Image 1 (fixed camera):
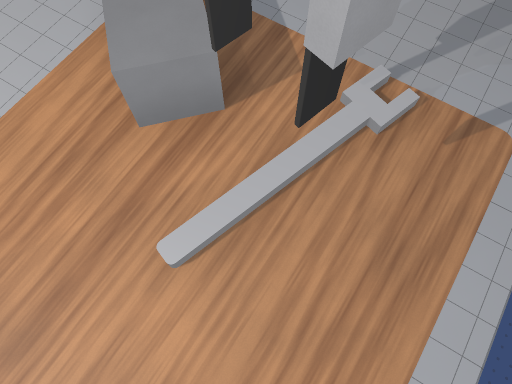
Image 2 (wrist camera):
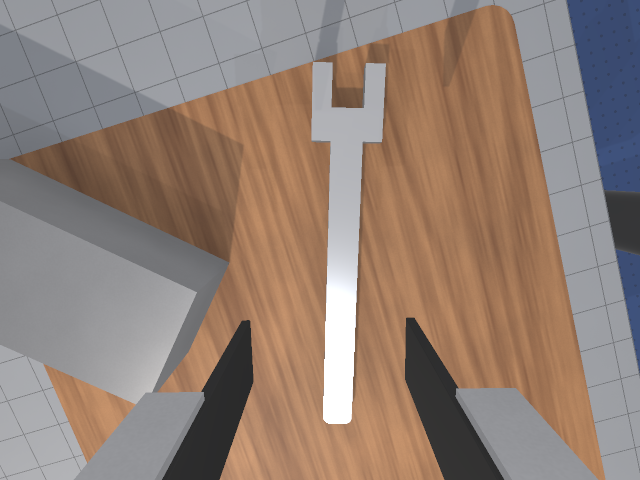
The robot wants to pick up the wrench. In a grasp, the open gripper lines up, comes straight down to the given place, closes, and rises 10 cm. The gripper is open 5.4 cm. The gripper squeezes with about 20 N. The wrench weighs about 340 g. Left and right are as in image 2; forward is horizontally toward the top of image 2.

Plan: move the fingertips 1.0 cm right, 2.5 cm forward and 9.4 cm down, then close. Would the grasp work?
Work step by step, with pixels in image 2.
Open fingertips: (298, 238) and (390, 236)
Their height above the table: 0.5 cm
Way in: clear.
The fingers overlap it by 0.5 cm from their tips.
Width at the pads: 1.8 cm
Once gripped, the pads press on it head-on.
Weight: about 340 g
Center of mass: (342, 239), 0.1 cm horizontally from the middle of where it's gripped
The pads can hold that.
Answer: Yes.

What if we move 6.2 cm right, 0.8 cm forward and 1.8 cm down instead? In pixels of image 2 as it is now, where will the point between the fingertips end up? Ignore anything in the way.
(485, 312)

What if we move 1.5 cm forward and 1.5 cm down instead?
(328, 295)

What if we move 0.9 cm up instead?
(328, 361)

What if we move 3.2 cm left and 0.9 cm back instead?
(239, 371)

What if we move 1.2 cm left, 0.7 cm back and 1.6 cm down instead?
(298, 346)

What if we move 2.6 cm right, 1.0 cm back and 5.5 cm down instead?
(380, 319)

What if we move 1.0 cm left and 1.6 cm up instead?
(298, 373)
